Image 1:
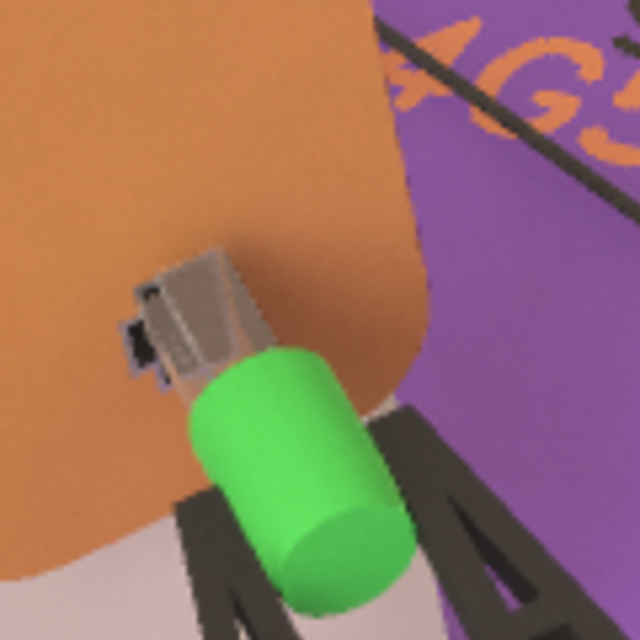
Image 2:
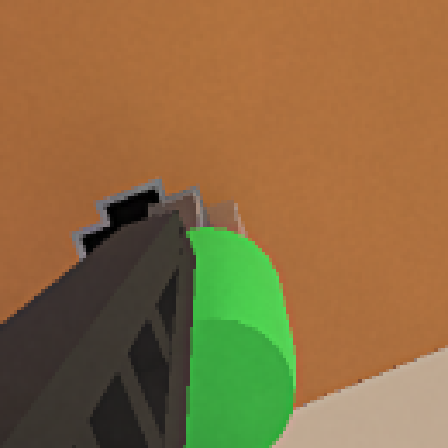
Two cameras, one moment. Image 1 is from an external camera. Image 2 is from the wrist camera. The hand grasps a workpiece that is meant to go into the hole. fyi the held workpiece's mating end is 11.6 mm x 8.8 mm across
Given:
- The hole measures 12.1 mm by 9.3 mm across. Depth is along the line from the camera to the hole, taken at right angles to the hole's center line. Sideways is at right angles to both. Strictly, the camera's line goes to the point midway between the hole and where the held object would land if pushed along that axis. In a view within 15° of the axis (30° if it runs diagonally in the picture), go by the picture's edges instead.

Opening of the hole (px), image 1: [187, 322]
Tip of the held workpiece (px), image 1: [196, 294]
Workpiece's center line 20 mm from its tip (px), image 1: [281, 444]
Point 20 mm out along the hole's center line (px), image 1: [284, 437]
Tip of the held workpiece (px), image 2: [189, 245]
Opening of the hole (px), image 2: [147, 245]
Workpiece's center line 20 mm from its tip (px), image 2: [195, 324]
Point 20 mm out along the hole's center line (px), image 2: [192, 328]
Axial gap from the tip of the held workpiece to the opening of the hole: 1.4 mm
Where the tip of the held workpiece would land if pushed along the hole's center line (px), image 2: [186, 240]
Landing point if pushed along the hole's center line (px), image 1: [189, 286]

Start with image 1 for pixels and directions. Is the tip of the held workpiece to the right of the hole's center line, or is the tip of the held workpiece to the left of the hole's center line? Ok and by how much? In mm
2.3 mm right

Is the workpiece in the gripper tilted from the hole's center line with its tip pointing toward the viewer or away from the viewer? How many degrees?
8 deg toward

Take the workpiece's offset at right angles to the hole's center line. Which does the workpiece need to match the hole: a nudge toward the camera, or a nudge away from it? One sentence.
It needs a nudge away from the camera.
